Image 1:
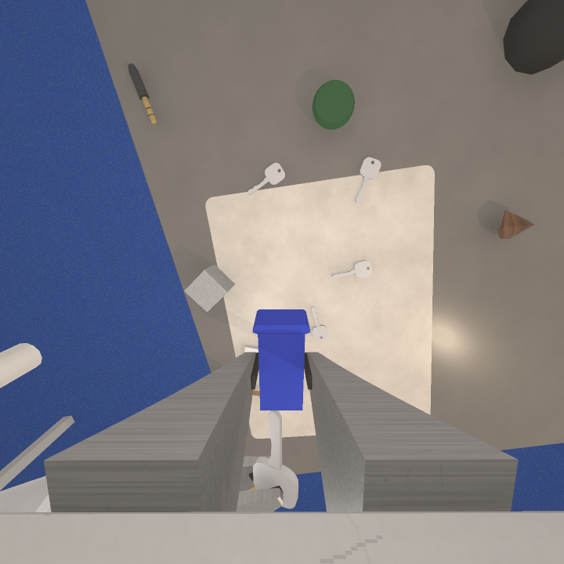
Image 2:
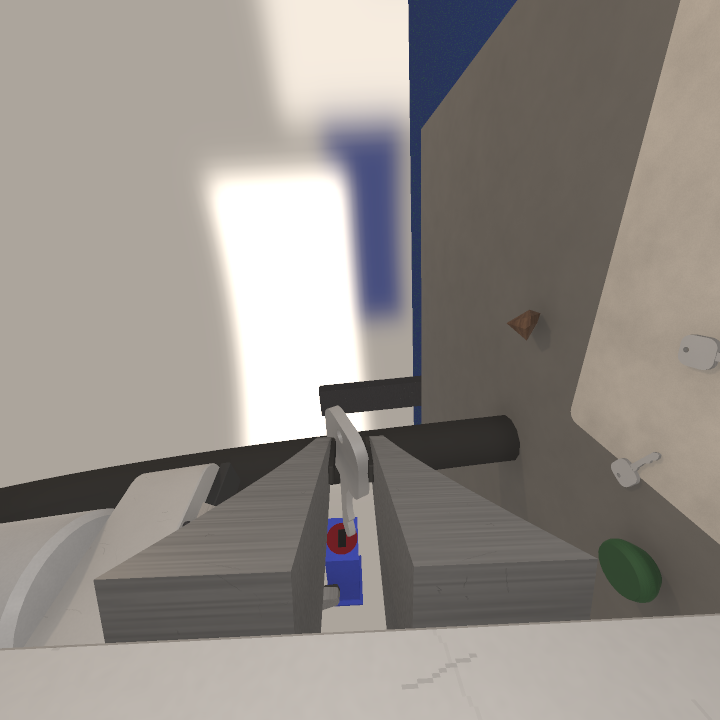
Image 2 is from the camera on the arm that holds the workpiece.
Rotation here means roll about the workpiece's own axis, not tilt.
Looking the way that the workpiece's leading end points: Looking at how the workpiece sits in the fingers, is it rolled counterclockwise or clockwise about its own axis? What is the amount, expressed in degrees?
24.7 degrees counterclockwise

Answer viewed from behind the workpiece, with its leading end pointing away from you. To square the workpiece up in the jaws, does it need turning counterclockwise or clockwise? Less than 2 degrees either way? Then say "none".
Clockwise

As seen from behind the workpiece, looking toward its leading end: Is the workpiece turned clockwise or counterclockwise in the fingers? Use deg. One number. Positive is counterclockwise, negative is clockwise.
24.7

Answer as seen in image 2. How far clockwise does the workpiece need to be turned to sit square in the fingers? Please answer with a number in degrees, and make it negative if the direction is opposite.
24.7

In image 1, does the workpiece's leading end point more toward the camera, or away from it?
Toward
